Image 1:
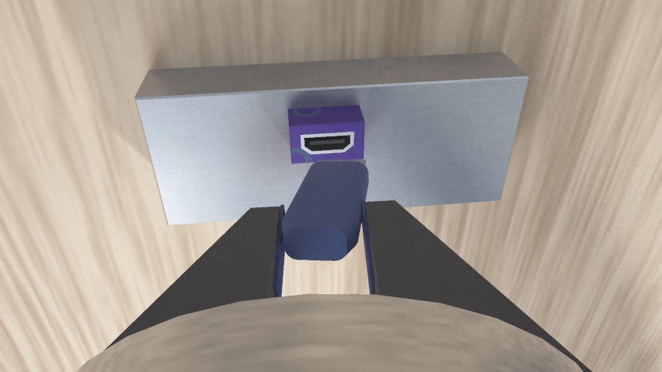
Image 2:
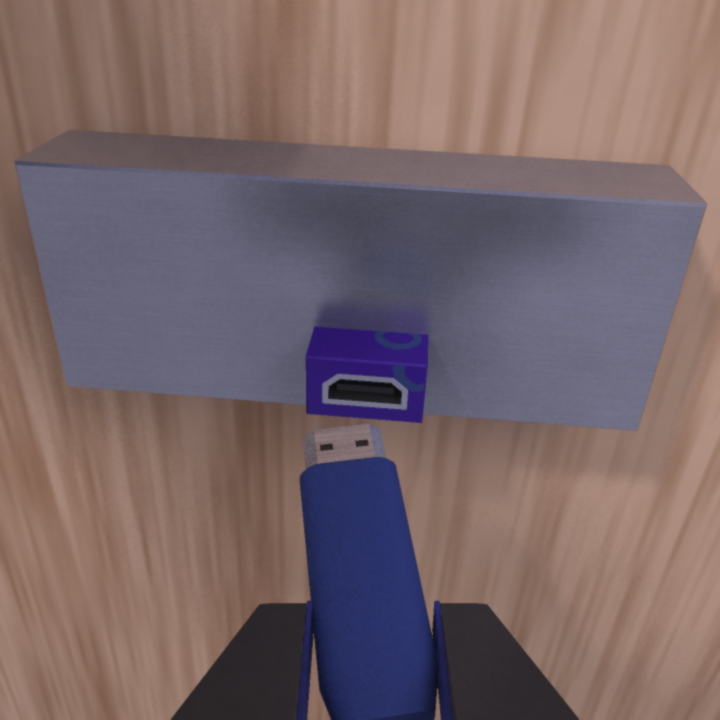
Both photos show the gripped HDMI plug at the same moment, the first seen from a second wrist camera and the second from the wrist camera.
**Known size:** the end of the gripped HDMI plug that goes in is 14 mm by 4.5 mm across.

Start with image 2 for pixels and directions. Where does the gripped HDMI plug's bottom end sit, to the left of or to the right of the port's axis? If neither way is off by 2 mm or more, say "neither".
left
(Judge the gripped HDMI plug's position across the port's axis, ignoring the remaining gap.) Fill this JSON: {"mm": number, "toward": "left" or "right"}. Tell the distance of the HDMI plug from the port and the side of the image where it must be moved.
{"mm": 3.1, "toward": "right"}
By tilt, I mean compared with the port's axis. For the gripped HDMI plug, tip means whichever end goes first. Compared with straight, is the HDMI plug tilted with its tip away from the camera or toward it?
It's tilted with its tip toward the camera.
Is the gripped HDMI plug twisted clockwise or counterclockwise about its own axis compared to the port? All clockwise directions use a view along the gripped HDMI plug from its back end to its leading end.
counterclockwise
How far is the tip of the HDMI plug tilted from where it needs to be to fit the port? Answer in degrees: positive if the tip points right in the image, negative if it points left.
-15°
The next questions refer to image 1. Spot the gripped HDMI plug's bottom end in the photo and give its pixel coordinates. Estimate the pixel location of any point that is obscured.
[342, 166]
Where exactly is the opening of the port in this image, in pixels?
[327, 143]
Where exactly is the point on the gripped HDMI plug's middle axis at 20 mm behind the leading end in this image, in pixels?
[333, 191]
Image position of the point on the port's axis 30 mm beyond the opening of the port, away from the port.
[338, 199]
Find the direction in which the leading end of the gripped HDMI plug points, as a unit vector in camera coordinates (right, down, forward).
[0.14, -0.36, 0.92]
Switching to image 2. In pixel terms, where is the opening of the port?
[365, 391]
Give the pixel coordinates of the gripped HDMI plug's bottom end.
[341, 433]
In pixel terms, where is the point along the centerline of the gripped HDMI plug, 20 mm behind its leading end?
[356, 532]
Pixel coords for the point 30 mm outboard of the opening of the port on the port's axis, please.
[349, 498]
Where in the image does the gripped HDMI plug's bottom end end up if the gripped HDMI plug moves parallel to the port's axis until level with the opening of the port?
[349, 389]
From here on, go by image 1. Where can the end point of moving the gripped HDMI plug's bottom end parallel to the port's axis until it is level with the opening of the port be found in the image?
[337, 142]
